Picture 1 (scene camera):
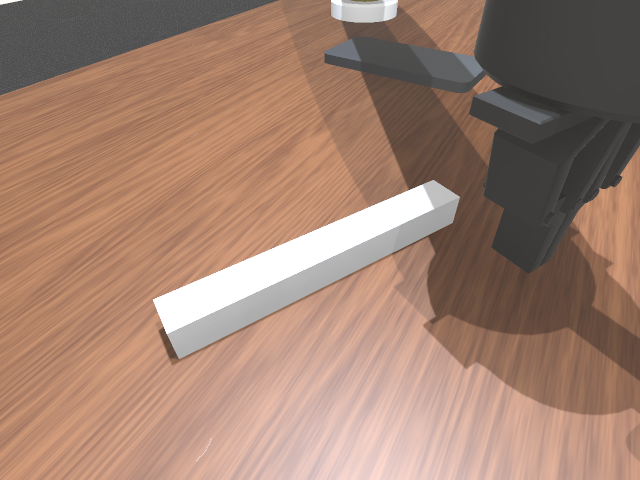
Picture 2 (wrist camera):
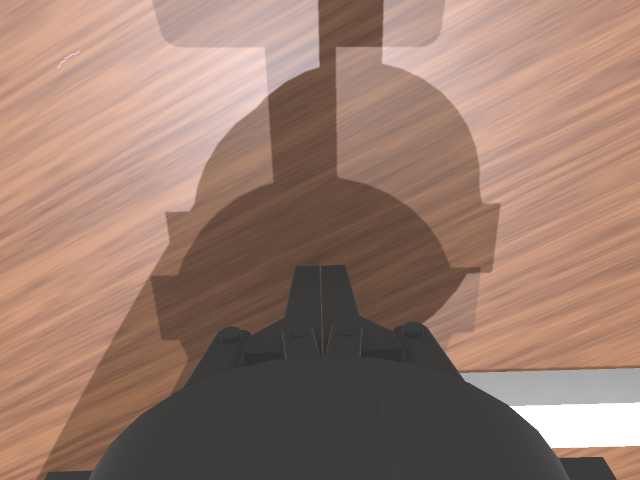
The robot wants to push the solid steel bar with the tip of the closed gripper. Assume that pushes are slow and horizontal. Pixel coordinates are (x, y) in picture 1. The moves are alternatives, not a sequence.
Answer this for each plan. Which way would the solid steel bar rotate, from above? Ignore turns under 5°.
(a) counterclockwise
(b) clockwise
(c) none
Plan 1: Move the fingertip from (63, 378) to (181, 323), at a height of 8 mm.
c
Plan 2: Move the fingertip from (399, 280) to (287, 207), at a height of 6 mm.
a
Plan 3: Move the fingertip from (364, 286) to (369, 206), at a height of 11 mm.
a
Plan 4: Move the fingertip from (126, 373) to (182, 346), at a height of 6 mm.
c
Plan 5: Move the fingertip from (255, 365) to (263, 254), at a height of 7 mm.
b
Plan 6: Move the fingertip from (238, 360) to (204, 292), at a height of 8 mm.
b
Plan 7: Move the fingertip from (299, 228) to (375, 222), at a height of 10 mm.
b
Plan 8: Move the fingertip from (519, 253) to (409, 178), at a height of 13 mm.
a
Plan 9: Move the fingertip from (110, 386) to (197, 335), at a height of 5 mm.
c
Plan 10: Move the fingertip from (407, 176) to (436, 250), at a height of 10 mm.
b
